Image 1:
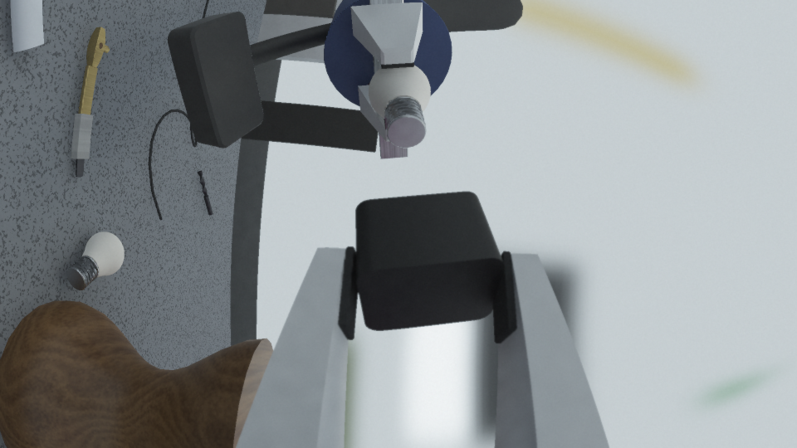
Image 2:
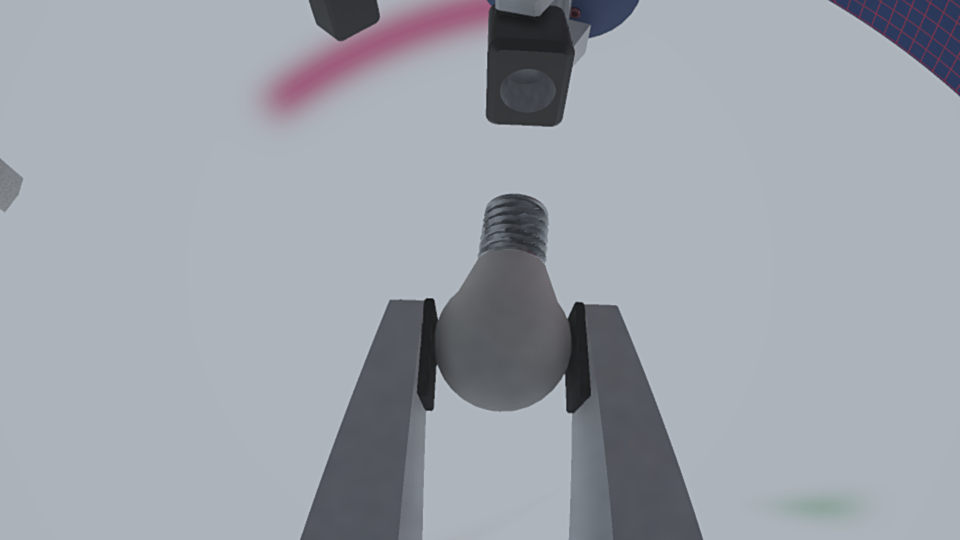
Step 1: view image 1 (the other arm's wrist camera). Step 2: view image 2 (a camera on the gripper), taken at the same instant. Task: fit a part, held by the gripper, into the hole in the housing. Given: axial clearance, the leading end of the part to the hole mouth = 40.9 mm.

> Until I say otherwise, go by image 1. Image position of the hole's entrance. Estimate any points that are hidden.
[418, 223]

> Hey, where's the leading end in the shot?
[406, 132]

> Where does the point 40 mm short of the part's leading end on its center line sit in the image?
[397, 80]

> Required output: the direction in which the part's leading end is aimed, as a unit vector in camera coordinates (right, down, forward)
[0.08, 0.75, -0.66]

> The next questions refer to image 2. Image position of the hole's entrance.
[527, 91]

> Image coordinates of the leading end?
[516, 212]

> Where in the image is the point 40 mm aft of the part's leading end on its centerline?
[496, 398]

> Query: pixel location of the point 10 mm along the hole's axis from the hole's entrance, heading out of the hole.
[529, 114]

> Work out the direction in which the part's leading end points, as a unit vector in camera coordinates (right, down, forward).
[0.13, -0.86, 0.49]

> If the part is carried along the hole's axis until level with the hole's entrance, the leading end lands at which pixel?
[512, 95]

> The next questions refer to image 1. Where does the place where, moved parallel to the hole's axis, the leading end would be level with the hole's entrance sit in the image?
[424, 210]

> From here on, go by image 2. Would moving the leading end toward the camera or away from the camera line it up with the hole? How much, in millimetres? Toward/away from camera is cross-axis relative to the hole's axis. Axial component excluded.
toward, 1.1 mm

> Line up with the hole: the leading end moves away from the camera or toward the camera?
toward

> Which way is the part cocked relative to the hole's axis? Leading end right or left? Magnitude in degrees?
right, 6 deg

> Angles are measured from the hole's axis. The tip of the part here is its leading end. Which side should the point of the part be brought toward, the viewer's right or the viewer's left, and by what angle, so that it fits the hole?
The viewer's left, 6°

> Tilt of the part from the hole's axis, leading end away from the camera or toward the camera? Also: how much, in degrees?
0 deg

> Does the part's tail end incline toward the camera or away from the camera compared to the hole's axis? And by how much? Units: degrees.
0 deg

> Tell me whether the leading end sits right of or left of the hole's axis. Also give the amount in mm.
left, 4.2 mm

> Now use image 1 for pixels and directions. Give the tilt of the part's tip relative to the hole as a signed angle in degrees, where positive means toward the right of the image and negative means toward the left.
-2°

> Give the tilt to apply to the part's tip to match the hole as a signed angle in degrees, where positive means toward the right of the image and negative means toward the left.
+2°

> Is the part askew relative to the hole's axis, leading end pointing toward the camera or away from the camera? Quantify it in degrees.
away, 6 deg

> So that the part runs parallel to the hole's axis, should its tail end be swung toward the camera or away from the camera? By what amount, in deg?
away, 6 deg
